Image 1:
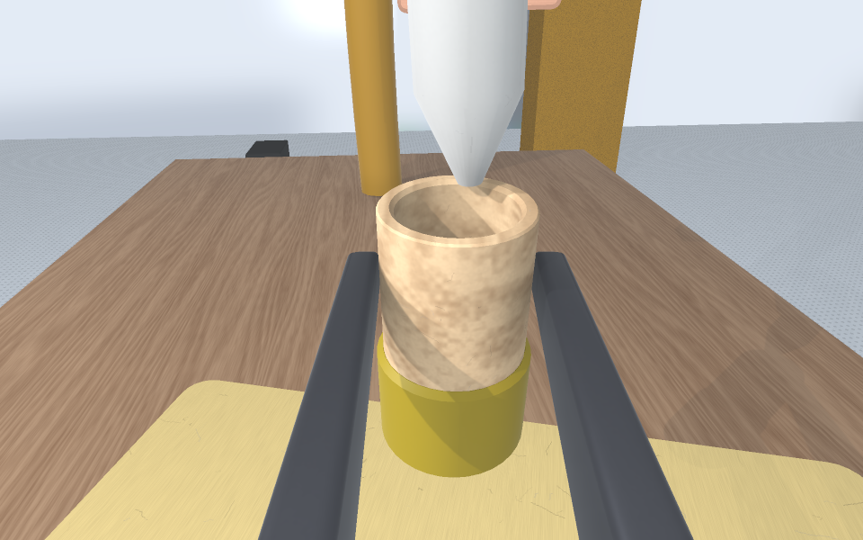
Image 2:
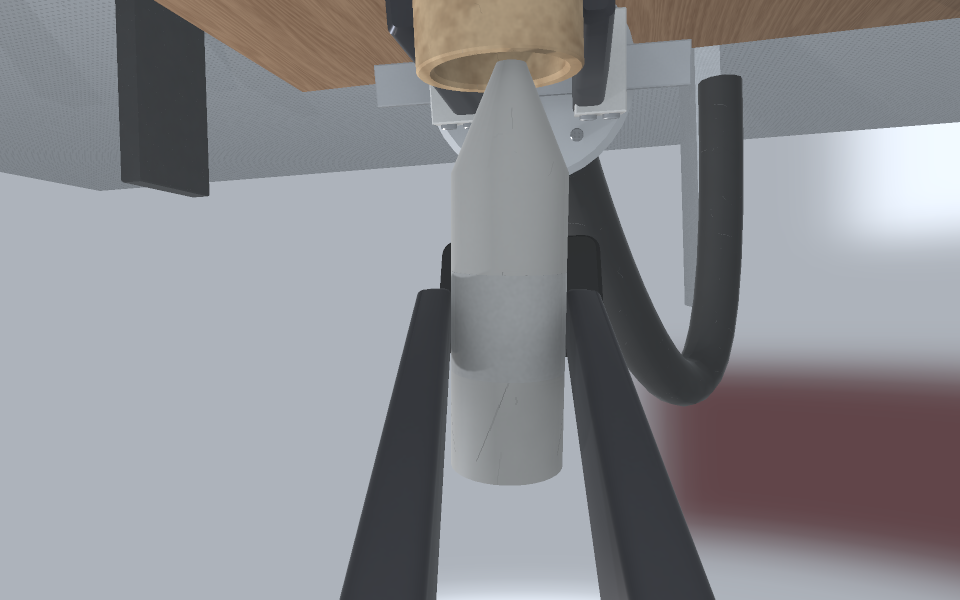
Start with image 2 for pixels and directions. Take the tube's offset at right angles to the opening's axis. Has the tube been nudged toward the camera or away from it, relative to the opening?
Toward it
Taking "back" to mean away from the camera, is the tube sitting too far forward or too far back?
too far forward
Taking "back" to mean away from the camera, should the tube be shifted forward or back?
back
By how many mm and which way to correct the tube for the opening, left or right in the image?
2.1 mm left
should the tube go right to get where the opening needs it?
no
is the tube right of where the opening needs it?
yes
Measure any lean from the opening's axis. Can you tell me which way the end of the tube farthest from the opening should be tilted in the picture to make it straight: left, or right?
Right
